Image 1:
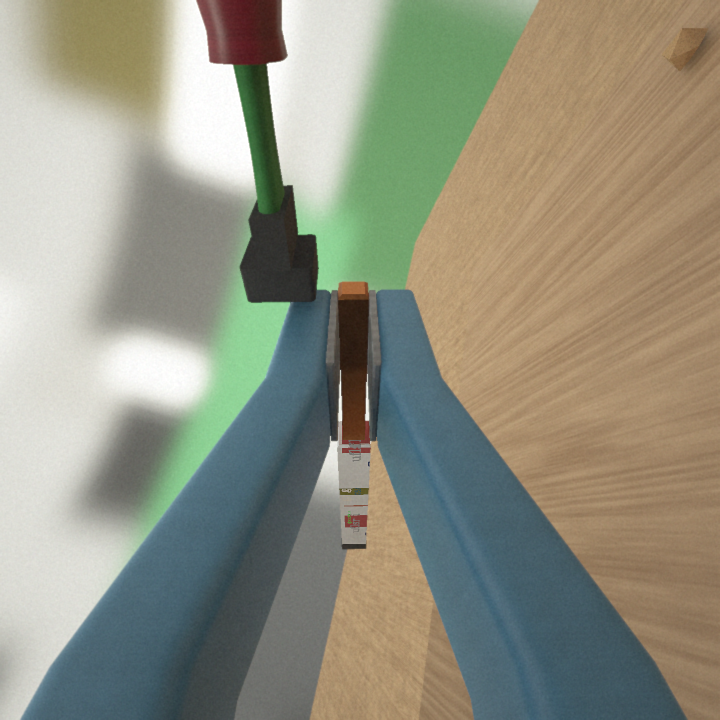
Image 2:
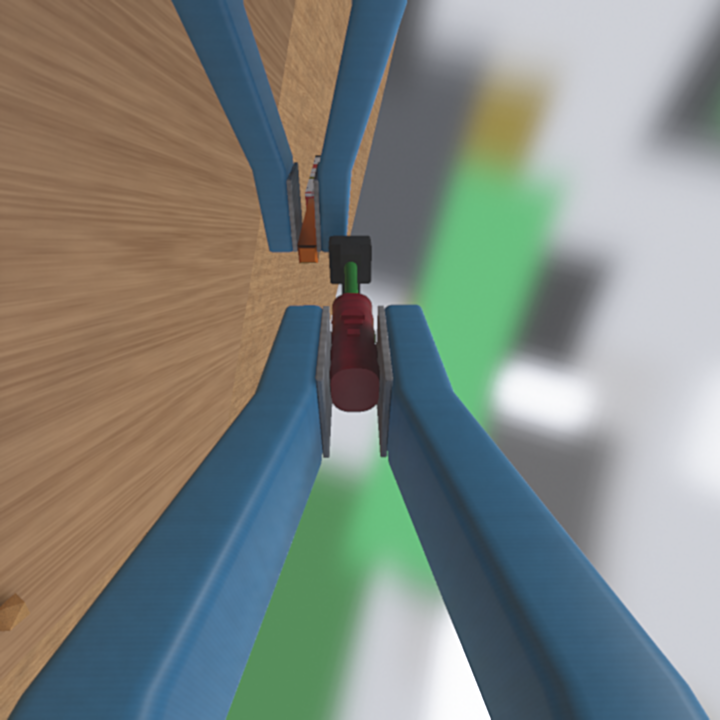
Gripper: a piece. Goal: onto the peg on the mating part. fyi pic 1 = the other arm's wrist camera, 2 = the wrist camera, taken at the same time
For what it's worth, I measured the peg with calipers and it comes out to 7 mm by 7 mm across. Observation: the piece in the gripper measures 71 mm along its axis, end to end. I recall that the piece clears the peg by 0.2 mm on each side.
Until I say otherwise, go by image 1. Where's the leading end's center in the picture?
[285, 284]
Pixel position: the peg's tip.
[353, 287]
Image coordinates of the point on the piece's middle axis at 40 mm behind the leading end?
[250, 61]
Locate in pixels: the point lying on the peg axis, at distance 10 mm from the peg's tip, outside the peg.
[353, 247]
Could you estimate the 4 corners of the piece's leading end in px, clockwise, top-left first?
[258, 267], [319, 266], [315, 302], [246, 303]
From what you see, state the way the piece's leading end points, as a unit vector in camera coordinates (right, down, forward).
[0.01, 0.73, 0.69]
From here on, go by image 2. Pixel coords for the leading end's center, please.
[350, 255]
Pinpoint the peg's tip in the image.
[307, 255]
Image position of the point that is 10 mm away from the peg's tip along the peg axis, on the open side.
[305, 267]
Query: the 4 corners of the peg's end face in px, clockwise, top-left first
[299, 248], [314, 248], [315, 261], [301, 262]
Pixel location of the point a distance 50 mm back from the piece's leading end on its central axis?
[353, 335]
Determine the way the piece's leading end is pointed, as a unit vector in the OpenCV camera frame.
[-0.03, -0.61, 0.79]
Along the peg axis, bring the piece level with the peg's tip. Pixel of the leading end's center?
[350, 253]
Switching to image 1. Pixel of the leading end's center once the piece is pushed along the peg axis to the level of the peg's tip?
[285, 289]
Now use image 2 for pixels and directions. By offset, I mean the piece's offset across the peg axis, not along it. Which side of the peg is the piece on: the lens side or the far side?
the lens side
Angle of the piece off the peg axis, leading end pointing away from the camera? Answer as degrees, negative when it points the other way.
1
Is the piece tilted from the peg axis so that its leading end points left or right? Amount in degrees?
0°
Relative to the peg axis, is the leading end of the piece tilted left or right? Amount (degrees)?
0°
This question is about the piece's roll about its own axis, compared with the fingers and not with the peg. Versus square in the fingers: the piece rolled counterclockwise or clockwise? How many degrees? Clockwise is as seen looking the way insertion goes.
0°
